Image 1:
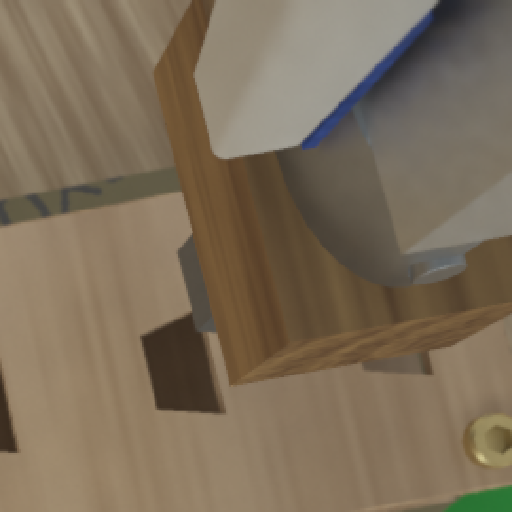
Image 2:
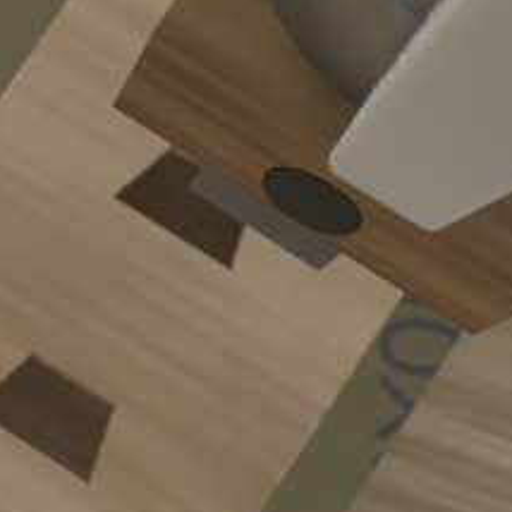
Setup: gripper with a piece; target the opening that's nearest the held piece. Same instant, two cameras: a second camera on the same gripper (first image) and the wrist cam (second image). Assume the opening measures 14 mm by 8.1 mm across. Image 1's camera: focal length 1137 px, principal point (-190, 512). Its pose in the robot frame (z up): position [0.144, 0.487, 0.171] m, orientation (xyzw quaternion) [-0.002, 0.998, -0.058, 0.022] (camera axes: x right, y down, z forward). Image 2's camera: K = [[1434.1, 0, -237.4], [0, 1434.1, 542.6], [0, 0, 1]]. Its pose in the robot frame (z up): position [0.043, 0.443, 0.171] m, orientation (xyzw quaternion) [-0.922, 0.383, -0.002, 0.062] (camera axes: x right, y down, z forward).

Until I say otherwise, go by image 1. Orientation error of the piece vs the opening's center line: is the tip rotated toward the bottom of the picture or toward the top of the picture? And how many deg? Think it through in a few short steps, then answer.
Tip at (219, 286)
50 mm back along its center line: (471, 31)
If it were straight, that would be at (450, 58)
The difference has a component of 26.9 px toward the top of the picture
At about 13.86 px/mm, that's 26.9 / 13.86 = 1.9 mm
Its back end leans asin(1.9 / 50) = 2° that way, so its tip points toward the bottom of the picture
Answer: Down, 2 degrees

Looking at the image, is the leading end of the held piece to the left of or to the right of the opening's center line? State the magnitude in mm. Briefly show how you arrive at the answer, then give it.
Tip at (219, 286), opening at (181, 366)
Gap along the axis ≈ 13.7 mm
Pushed straight in, it lands at (185, 321)
Its miss has a component of 5.8 px to the right
Scale that way ≈ 8.19 px/mm
Offset = 5.8 / 8.19 = 0.7 mm
Answer: Right, 0.7 mm

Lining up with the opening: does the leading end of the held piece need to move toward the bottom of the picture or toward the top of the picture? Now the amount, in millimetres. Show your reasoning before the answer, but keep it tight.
Tip at (219, 286), opening at (181, 366)
Gap along the axis ≈ 13.7 mm
Pushed straight in, it lands at (185, 321)
Its miss has a component of 44.8 px toward the top of the picture
Scale that way ≈ 7.9 px/mm
Offset = 44.8 / 7.9 = 5.7 mm
Answer: Down, 5.7 mm
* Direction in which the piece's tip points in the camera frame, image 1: [0.01, 0.15, 0.99]
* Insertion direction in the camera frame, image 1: [0.04, 0.12, 0.99]
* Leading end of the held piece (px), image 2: (275, 194)
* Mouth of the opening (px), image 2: (193, 200)
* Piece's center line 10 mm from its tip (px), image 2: (313, 156)
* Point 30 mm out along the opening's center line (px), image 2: (291, 65)
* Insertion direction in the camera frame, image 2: [0.04, 0.12, 0.99]
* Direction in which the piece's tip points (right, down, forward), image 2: [0.04, 0.07, 1.00]
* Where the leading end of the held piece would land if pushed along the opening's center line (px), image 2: (231, 243)

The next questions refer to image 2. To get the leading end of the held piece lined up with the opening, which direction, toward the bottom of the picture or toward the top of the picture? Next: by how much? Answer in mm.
Up, 4.5 mm

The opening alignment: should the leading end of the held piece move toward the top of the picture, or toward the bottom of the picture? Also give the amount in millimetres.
Up, 4.5 mm

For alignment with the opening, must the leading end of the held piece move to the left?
Yes
